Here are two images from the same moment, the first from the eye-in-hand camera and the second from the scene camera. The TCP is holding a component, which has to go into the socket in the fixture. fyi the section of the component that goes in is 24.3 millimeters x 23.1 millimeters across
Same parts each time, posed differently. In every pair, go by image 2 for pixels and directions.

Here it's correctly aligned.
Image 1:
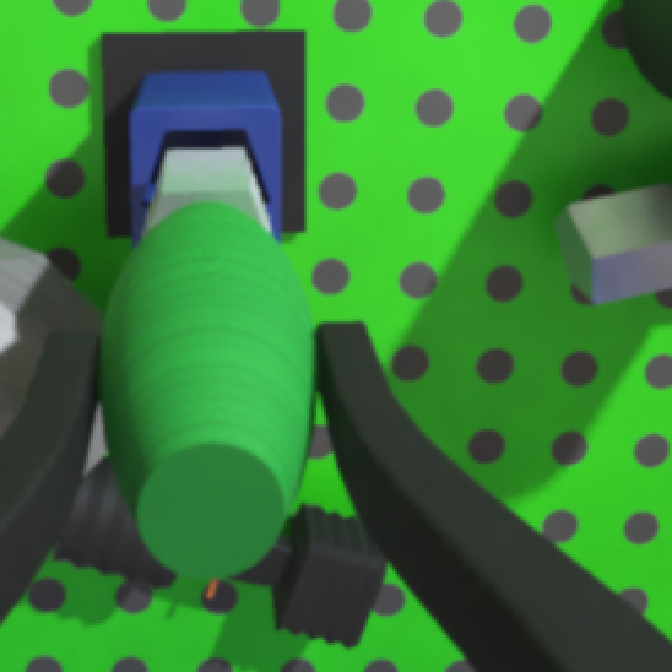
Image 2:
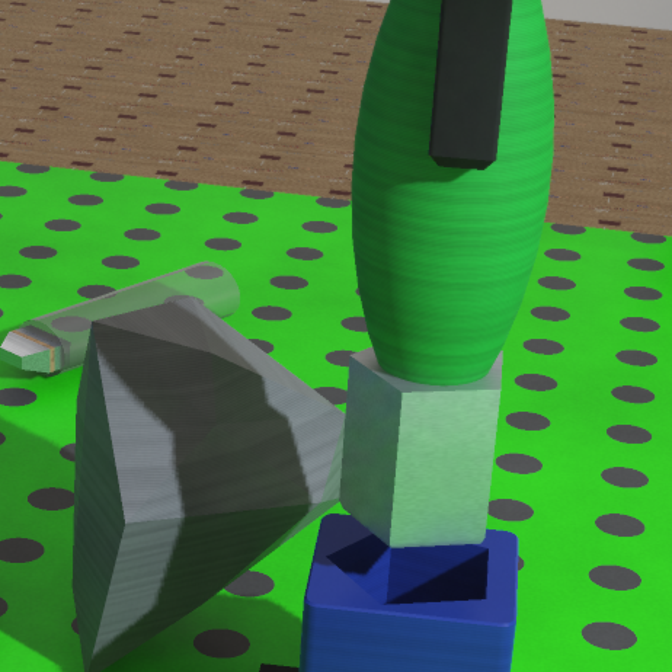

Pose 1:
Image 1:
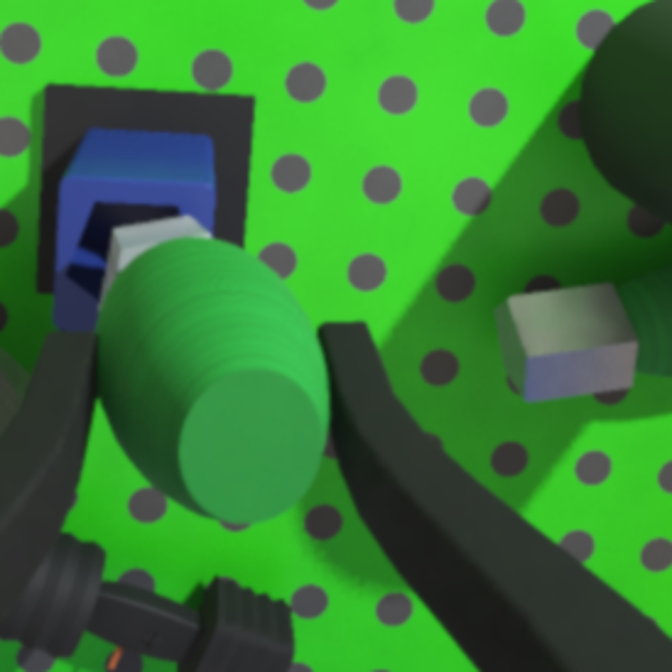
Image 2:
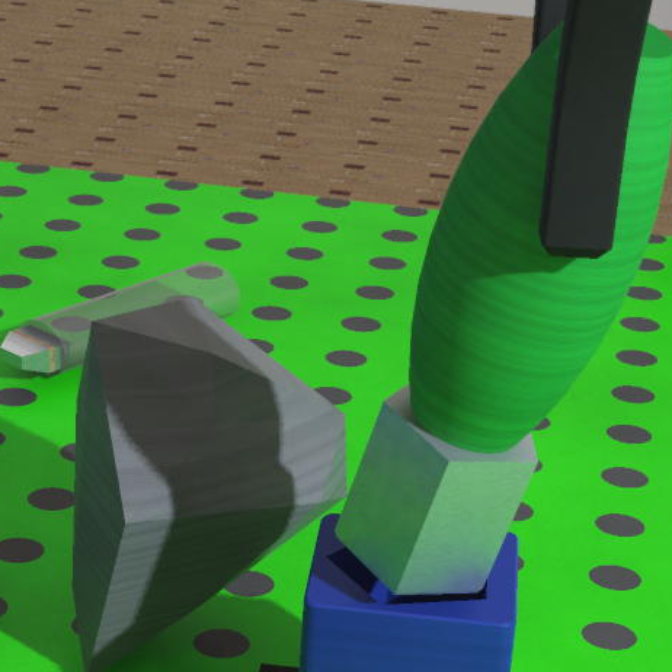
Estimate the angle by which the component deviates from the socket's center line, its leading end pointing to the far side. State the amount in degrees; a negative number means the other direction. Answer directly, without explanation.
+8
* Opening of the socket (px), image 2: x=414, y=565
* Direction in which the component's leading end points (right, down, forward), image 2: [-0.27, 0.79, 0.55]

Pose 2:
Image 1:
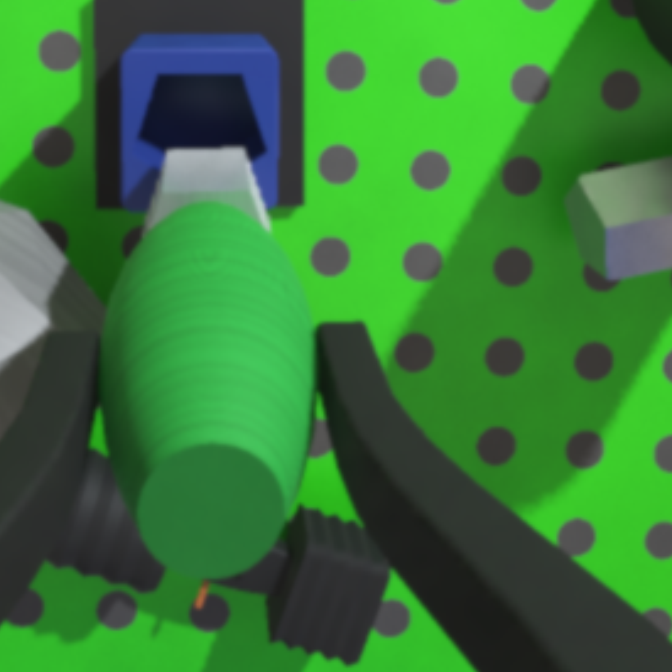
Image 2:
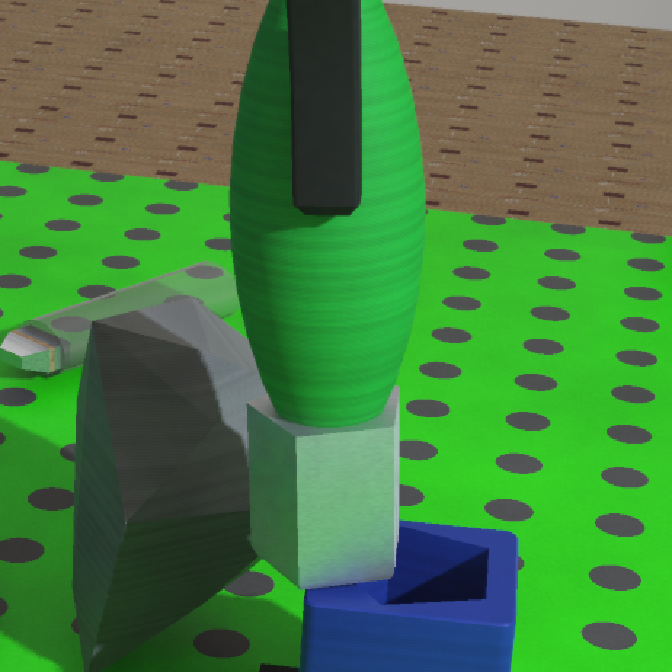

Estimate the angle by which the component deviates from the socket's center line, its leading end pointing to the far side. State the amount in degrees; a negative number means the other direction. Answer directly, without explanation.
0
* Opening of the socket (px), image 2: x=414, y=565
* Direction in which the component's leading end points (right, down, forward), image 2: [0.02, 0.91, 0.41]
